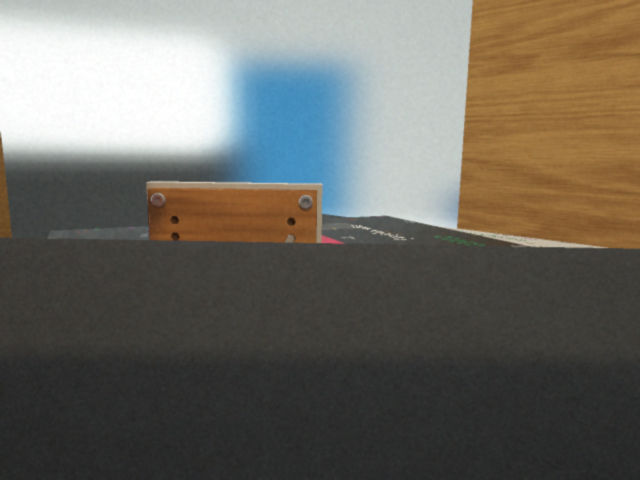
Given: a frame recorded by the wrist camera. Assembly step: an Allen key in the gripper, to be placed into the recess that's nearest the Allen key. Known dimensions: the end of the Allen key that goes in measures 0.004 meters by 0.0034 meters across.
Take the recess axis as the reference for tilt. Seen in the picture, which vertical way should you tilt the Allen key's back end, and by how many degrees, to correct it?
Down, 3.0°
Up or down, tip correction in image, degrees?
Up 3.0°
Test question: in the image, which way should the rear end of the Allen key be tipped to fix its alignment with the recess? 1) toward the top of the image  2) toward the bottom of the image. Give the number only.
2
